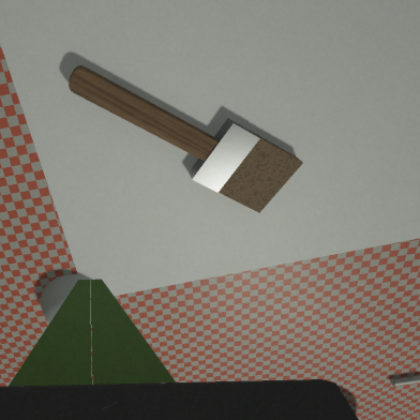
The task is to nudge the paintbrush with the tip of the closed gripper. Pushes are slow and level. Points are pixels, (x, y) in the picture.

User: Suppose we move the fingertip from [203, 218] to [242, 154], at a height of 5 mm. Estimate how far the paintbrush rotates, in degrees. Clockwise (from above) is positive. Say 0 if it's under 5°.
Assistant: -20
